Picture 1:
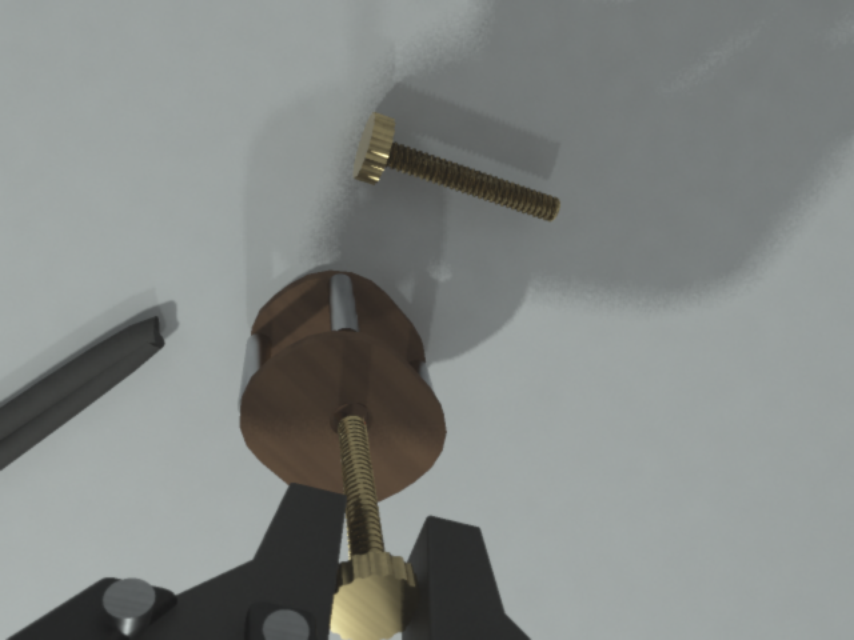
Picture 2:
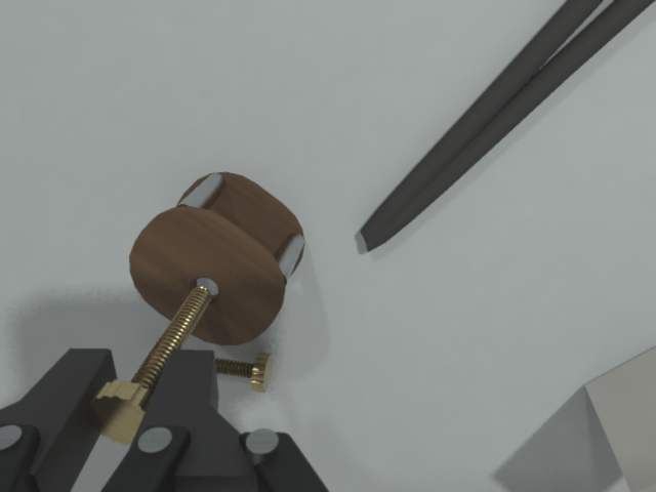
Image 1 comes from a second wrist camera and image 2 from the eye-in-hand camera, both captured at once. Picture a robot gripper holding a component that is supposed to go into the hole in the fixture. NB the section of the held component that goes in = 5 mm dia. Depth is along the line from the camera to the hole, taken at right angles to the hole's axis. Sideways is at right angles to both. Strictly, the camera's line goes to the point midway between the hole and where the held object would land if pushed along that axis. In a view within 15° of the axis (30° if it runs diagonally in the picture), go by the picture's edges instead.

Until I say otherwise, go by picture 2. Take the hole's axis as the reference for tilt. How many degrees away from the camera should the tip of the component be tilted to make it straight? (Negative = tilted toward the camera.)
2°
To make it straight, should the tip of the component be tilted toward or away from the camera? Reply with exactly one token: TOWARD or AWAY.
AWAY
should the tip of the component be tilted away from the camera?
yes
